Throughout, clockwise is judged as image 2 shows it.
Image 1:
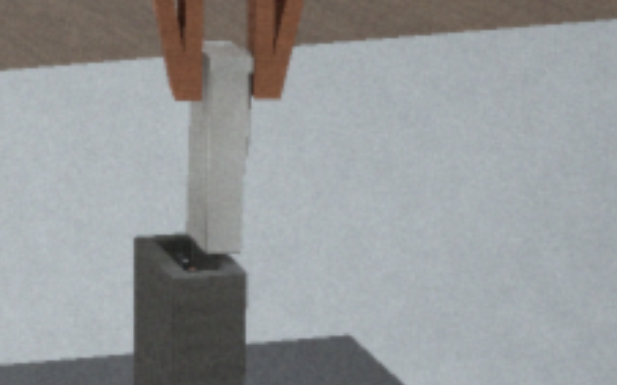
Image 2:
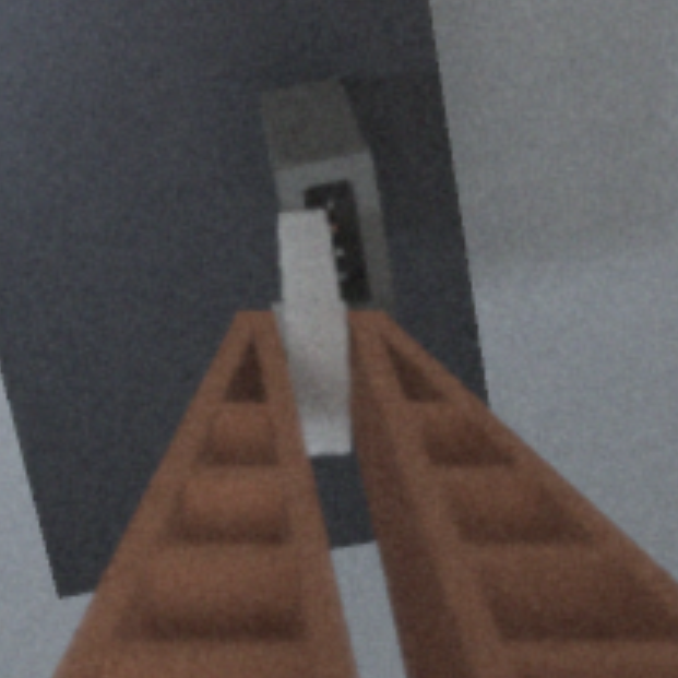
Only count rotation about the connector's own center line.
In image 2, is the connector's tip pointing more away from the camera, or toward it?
Away

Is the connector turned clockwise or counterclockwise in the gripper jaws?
Counterclockwise
